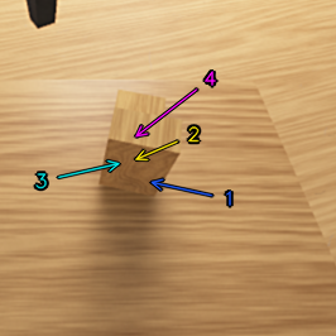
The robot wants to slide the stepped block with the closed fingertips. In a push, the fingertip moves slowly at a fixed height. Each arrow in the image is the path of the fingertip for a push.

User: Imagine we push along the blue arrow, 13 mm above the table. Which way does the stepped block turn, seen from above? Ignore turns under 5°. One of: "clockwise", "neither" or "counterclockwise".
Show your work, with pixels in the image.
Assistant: The push goes from [211, 195] to [152, 182].
In the image, it goes mostly left.
The center of mass is at [136, 146]. Projected to the push's height, it's at [132, 156].
The push's line passes below the center of mass.
Pushing left, below the center of mass, turns it clockwise.
Answer: clockwise
